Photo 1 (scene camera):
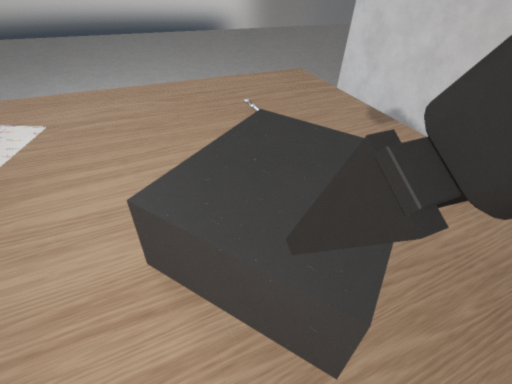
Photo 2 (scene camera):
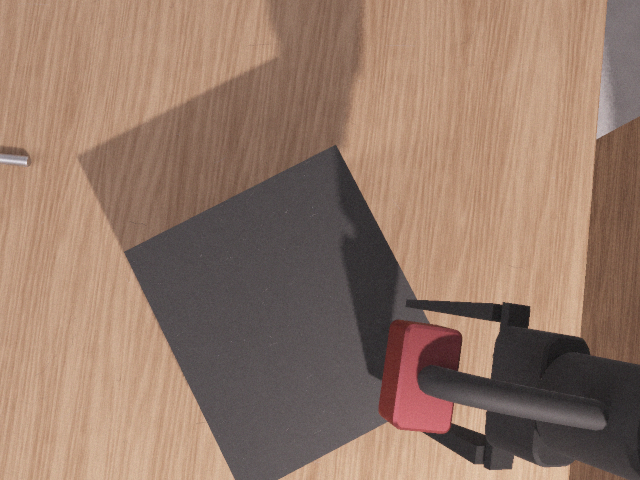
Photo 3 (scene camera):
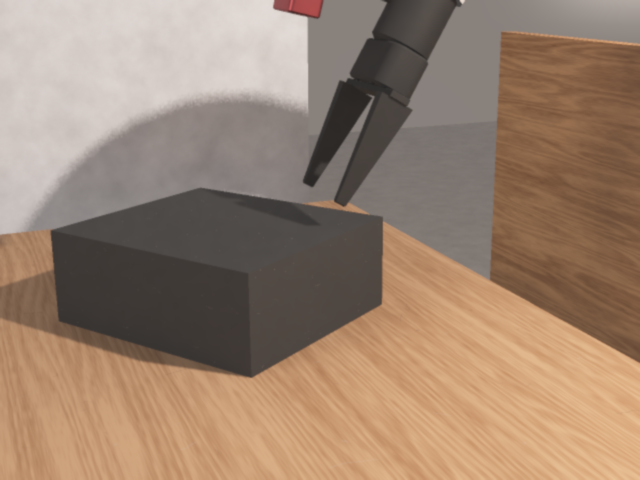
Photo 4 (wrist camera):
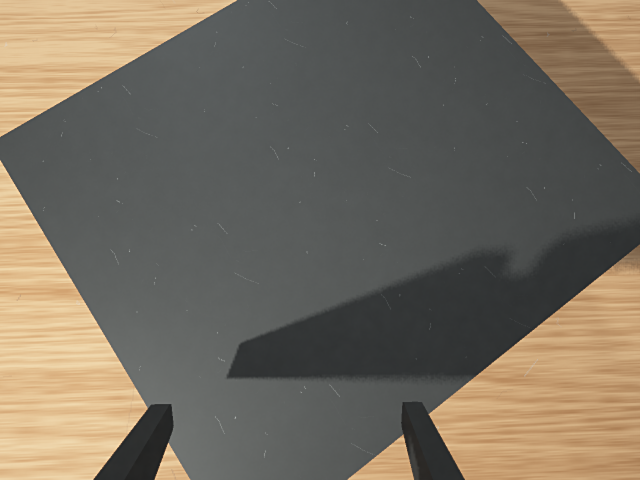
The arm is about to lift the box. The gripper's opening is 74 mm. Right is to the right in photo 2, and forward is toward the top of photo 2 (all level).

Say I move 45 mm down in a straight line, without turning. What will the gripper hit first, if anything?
The box
